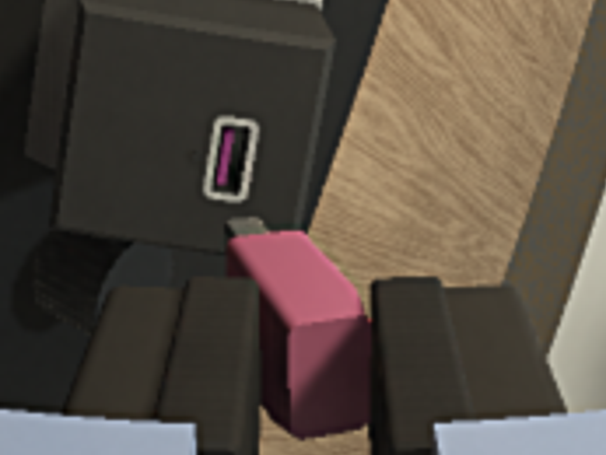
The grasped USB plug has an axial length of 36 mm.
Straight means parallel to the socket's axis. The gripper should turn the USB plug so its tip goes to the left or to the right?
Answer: So the tip goes to the right.
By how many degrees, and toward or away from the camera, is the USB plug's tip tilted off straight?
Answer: 3 degrees, away from the camera.
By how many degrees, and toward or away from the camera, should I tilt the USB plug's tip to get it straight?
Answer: 3 degrees, toward the camera.
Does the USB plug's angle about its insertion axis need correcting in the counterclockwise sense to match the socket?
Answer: No.
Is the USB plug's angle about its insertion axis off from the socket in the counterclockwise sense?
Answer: Yes.
